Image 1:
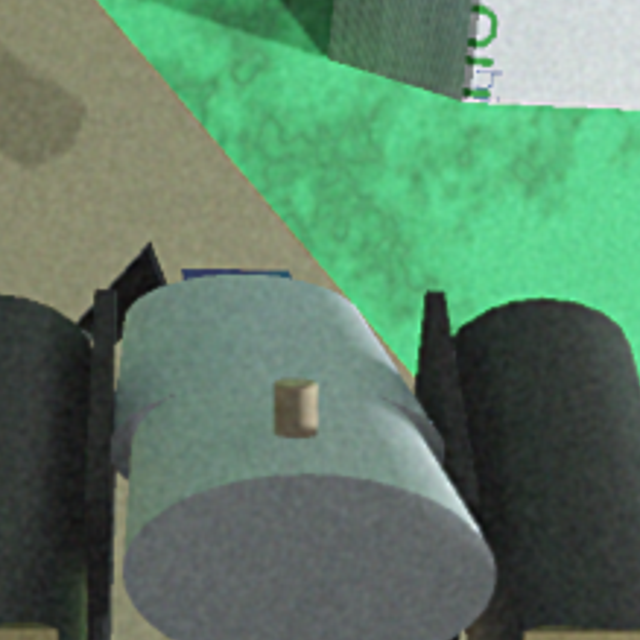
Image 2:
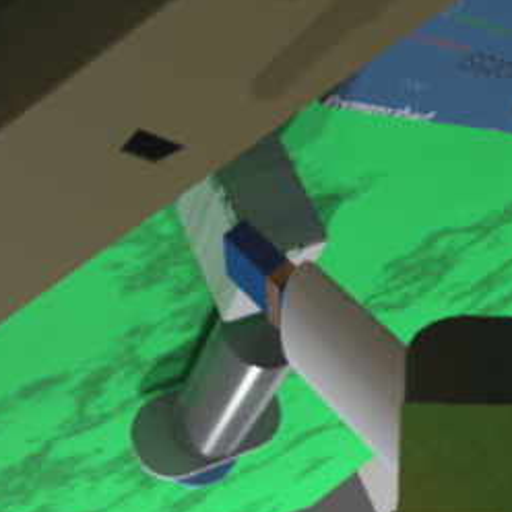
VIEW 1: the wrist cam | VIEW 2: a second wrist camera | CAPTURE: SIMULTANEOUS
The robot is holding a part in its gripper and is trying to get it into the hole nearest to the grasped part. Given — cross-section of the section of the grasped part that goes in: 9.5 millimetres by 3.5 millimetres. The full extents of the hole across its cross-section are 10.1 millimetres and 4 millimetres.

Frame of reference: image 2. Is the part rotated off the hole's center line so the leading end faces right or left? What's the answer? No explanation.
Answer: left
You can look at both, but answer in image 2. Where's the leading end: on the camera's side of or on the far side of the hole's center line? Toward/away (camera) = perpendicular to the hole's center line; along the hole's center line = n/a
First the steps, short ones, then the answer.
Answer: Image 2: leading end at [234, 249], hole at [150, 147]
Image 1: leading end at [235, 289], hole at [125, 301]
Let g be the gap along the axis, d the offset away from image 2's camera, and s the offset to the right in image 2
s ≈ 5.1 mm
In image 2 it looks 17.8 mm out along the axis: 0.87 g + 0.5 d - 0.01 s = 17.8
In image 1 it looks -6.2 mm across the axis (down is positive): -0.79 d - 0.61 s = -6.2
Solving: g = 18.3 mm, d = 3.9 mm
Answer: far side
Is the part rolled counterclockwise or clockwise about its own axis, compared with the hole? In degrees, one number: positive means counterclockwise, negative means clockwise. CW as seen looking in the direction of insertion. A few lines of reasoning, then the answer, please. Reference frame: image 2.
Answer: Across its leading end, its midline runs from [224, 254] to [245, 244]
Matched to the hole, that would run from [227, 259] to [241, 239]
So it's rolled about 43° clockwise
Answer: -43
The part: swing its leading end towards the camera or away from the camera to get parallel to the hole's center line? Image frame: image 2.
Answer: towards
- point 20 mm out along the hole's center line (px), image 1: [219, 366]
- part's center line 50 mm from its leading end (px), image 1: [267, 412]
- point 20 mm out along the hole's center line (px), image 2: [200, 265]
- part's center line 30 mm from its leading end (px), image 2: [363, 374]
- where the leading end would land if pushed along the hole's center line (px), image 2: [188, 145]
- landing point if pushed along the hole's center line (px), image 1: [147, 237]
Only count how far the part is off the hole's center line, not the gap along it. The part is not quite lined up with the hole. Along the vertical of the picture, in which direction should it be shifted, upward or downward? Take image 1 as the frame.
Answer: Downward
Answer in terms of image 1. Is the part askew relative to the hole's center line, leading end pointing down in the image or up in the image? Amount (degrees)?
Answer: down, 9°
